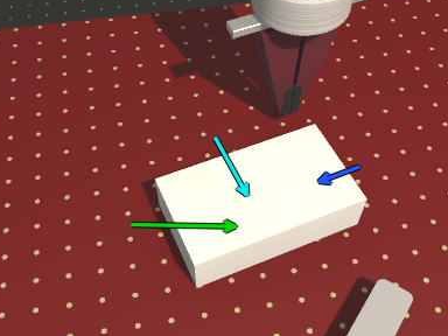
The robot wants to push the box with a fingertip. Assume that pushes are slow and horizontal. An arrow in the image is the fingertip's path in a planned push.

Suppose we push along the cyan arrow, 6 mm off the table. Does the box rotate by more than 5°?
No
